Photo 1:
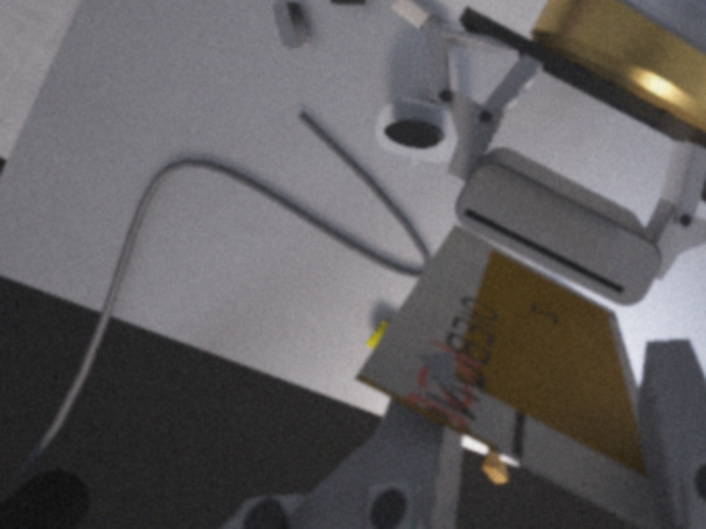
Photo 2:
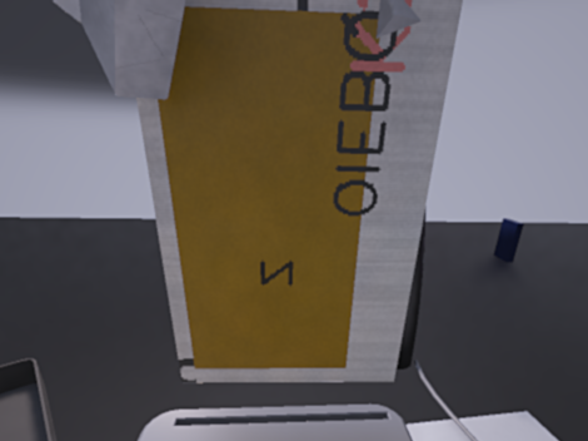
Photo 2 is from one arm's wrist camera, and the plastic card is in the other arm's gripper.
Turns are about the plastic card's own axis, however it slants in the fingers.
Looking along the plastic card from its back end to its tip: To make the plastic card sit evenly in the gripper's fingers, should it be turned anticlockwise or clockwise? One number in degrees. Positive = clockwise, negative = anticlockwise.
-31
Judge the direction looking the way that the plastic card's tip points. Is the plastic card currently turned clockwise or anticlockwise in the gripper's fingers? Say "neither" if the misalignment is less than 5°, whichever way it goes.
clockwise
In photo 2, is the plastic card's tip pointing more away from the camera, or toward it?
away
